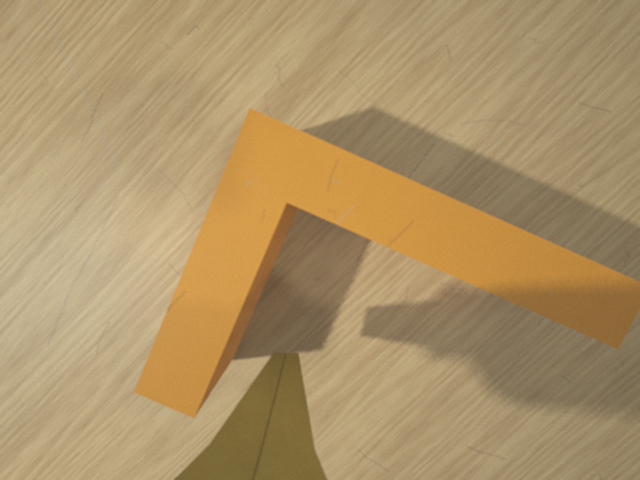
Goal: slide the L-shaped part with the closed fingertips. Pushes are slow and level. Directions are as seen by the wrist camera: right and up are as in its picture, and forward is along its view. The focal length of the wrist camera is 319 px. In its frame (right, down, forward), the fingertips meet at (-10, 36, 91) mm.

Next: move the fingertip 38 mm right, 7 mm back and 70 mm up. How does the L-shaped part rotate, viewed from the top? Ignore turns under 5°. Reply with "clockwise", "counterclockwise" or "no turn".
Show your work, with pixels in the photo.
The push goes from (286, 366) to (427, 112).
In the photo, it goes mostly up.
The center of mass is at (347, 249). Projected to the push's height, it's at (349, 253).
The push's line passes through the center of mass.
Pushing up, through the center of mass, slides it with almost no turn.
Answer: no turn

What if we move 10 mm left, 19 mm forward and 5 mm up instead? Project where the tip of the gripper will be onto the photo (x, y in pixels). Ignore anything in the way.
(262, 330)

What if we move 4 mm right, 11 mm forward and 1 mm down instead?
(302, 356)

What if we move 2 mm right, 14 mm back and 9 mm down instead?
(286, 425)

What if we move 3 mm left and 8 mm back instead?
(272, 379)

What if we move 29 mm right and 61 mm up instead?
(389, 152)
